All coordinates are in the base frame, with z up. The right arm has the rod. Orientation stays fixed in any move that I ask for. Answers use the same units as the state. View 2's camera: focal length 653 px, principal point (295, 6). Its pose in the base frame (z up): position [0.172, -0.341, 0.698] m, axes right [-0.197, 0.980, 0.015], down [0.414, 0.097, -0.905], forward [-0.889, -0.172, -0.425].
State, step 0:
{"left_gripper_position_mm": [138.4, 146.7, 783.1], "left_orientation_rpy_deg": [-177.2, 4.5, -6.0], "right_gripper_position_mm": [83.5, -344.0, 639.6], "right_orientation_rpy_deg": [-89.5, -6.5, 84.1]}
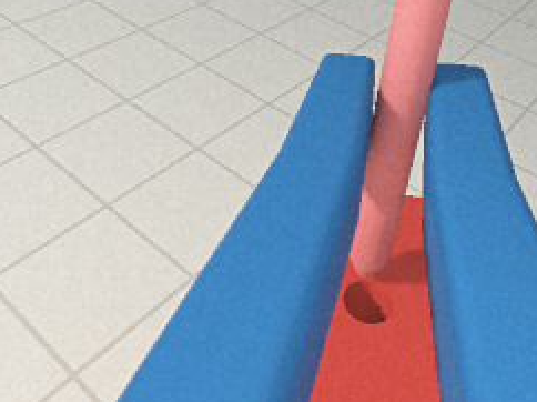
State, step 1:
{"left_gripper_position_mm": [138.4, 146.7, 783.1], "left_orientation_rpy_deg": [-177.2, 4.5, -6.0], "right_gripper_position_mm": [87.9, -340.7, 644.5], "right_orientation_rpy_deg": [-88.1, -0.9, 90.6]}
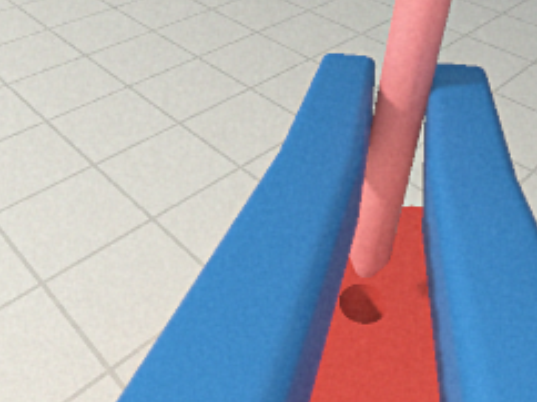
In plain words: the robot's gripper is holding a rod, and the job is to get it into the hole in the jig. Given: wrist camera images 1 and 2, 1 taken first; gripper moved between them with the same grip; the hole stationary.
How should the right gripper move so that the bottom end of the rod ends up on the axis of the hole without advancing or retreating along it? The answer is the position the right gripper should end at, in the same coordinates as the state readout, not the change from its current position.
[88.8, -340.6, 644.5]

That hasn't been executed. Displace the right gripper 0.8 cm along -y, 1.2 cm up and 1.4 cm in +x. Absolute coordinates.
[101.9, -348.7, 656.5]

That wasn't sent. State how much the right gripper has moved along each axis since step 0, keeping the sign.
[4.4, 3.3, 4.9]
